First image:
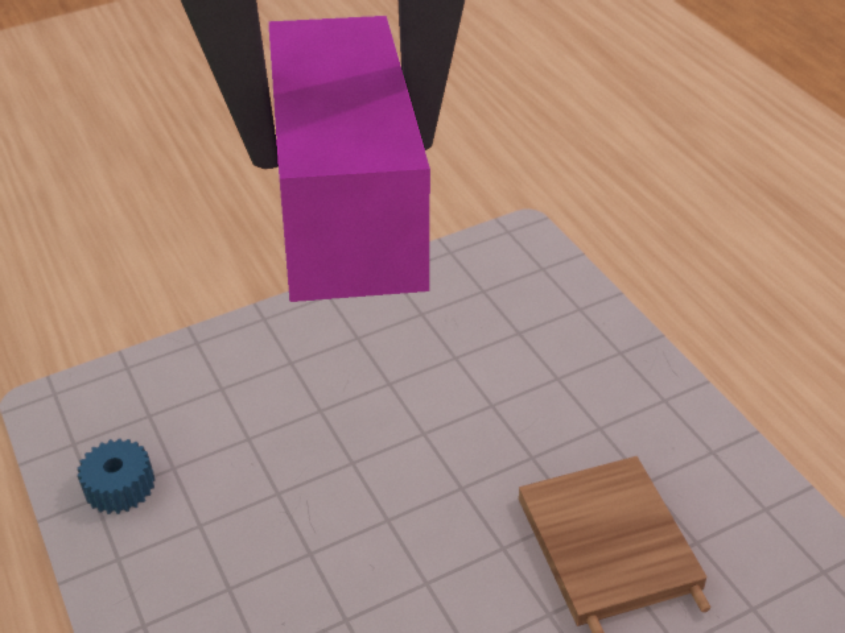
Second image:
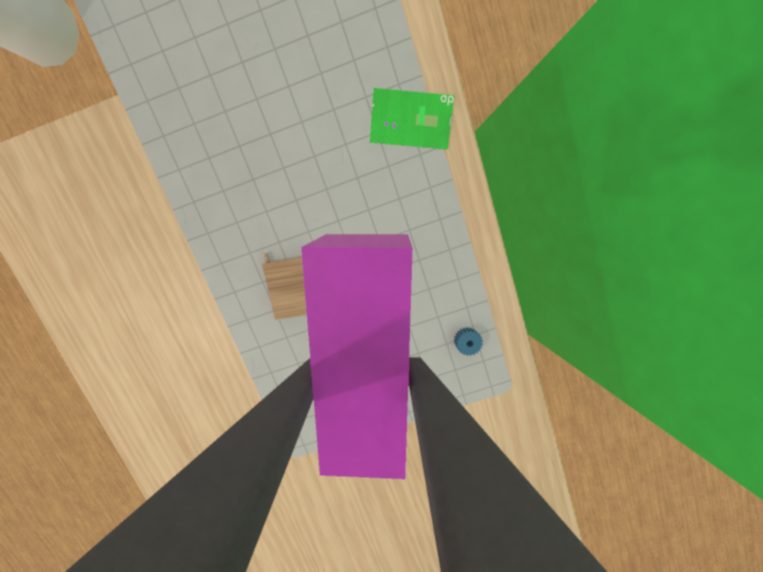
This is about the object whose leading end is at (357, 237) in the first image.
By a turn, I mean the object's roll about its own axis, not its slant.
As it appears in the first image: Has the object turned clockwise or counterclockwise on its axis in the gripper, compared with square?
Clockwise

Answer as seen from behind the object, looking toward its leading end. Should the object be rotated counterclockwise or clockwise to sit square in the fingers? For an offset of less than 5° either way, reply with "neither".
neither

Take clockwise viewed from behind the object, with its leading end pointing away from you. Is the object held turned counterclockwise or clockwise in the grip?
Counterclockwise
